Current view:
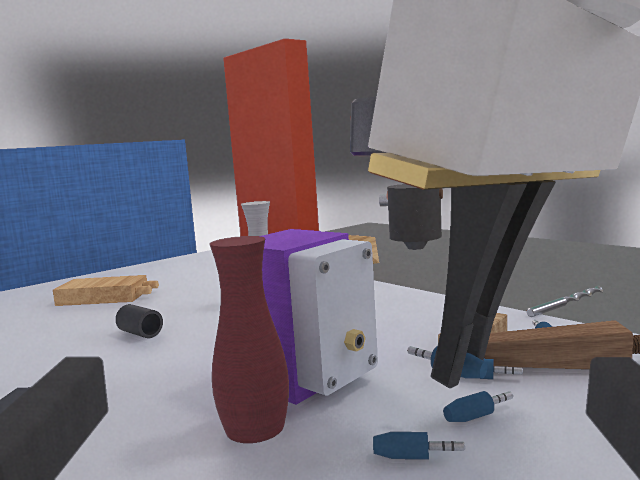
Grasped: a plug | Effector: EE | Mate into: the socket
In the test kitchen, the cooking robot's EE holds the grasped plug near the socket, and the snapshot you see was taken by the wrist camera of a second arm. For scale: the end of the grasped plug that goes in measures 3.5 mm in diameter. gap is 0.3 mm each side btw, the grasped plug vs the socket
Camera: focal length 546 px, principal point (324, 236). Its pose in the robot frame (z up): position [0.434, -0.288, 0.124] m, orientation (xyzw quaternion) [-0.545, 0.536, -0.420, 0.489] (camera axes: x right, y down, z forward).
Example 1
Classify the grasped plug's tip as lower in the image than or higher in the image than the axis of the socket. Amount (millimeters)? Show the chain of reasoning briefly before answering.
Tip at (408, 349), socket at (359, 341)
Gap along the axis ≈ 30.1 mm
Pushed straight in, it lands at (354, 337)
Its miss has a component of 2.9 px toward the top of the picture
Scale that way ≈ 2.12 px/mm
Offset = 2.9 / 2.12 = 1.4 mm
Final answer: 1.4 mm higher
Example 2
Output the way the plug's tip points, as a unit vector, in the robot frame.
[0.62, 0.79, 0.03]
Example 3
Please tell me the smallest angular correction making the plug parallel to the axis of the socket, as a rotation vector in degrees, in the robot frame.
[-1, 1, 1]
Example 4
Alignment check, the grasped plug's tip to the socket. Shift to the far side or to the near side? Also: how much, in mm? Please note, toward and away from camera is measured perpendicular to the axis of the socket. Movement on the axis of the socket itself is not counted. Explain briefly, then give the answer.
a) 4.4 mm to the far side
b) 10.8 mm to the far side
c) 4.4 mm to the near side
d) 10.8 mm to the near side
Tip at (408, 349), socket at (359, 341)
Gap along the axis ≈ 30.1 mm
Pushed straight in, it lands at (354, 337)
Its miss has a component of 5.5 px to the near side
Scale that way ≈ 1.24 px/mm
Offset = 5.5 / 1.24 = 4.4 mm
Final answer: a
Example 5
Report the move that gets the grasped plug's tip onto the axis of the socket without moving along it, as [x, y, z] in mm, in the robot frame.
[2.7, -2.0, -3.2]
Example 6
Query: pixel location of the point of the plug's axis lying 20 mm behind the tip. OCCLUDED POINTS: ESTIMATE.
(449, 360)
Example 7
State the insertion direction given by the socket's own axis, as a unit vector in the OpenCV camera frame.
[-0.75, -0.06, 0.66]
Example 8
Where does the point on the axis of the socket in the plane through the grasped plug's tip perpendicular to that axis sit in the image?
(413, 354)
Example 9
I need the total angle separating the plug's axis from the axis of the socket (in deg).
2
